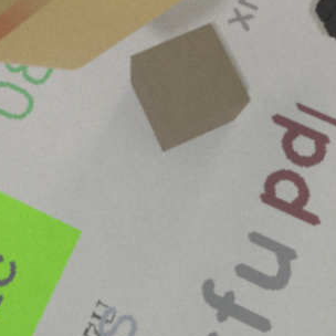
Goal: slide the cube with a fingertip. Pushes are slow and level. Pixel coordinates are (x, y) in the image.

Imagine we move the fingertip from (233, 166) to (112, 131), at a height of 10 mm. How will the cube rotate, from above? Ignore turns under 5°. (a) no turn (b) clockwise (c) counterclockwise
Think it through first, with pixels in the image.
In the image, it goes mostly left.
The center of mass is at (185, 90). Projected to the push's height, it's at (184, 94).
The push's line passes below the center of mass.
Pushing left, below the center of mass, turns it clockwise.
Answer: b
